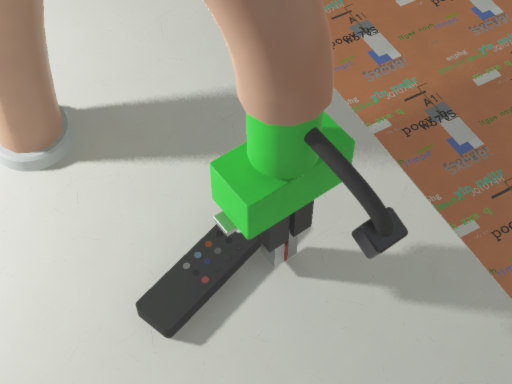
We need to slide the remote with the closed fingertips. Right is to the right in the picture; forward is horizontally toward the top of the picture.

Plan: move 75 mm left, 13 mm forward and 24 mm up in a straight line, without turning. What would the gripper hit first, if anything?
The remote
